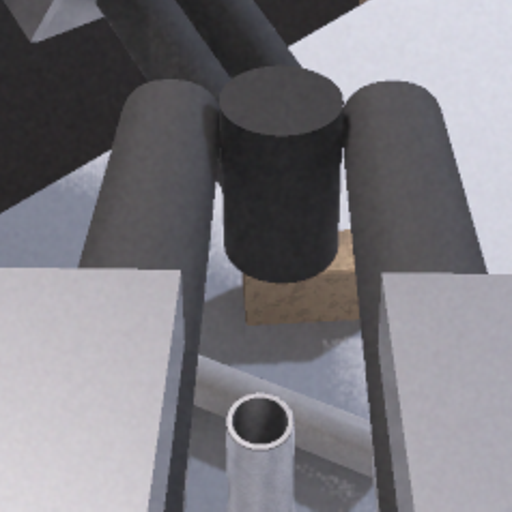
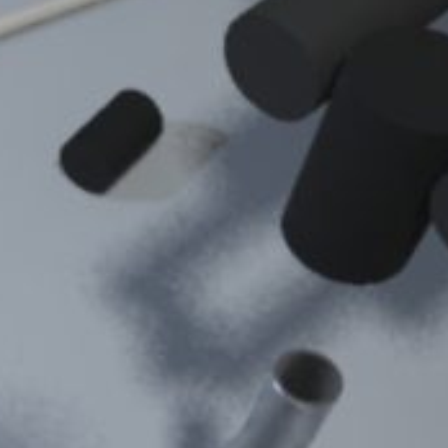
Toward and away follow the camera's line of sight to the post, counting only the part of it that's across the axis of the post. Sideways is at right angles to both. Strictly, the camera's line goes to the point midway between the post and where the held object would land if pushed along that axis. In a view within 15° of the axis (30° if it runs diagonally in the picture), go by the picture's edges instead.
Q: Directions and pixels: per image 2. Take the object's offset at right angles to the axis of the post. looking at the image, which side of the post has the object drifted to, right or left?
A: left
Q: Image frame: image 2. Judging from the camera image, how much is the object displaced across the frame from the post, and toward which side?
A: 4.2 mm toward the left
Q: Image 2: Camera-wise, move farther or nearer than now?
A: Farther
